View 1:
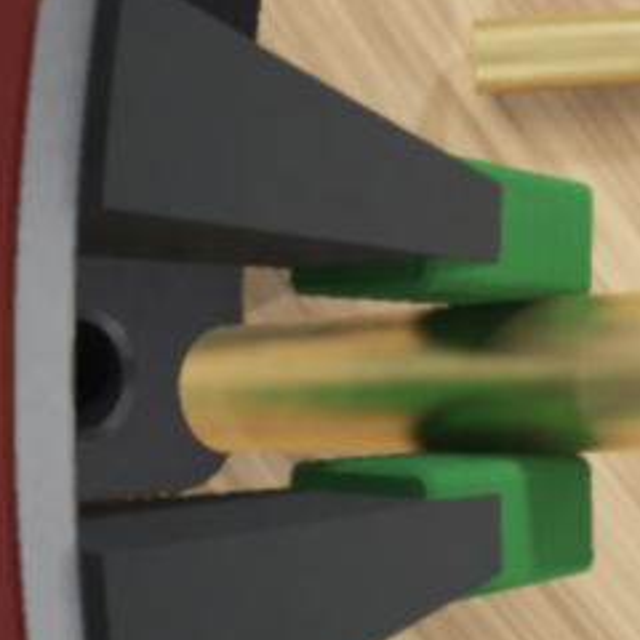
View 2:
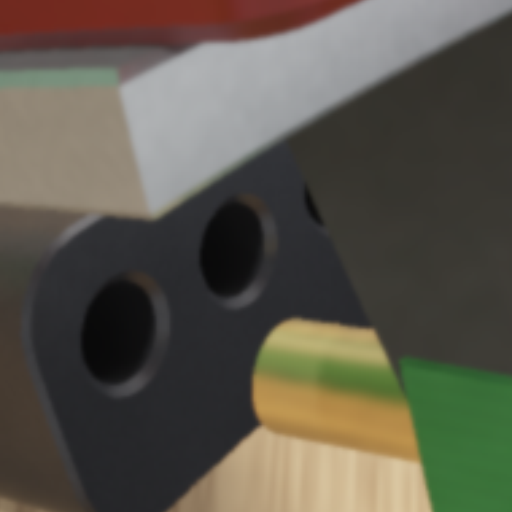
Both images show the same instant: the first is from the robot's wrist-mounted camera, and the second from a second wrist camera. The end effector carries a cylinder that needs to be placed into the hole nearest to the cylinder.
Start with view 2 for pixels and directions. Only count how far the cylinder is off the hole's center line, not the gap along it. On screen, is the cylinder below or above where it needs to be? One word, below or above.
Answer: below

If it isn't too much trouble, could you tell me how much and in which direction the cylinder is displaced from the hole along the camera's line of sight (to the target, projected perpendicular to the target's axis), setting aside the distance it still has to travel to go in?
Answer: 0.9 mm toward the camera

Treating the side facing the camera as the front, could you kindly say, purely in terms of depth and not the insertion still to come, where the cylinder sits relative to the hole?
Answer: In front of it
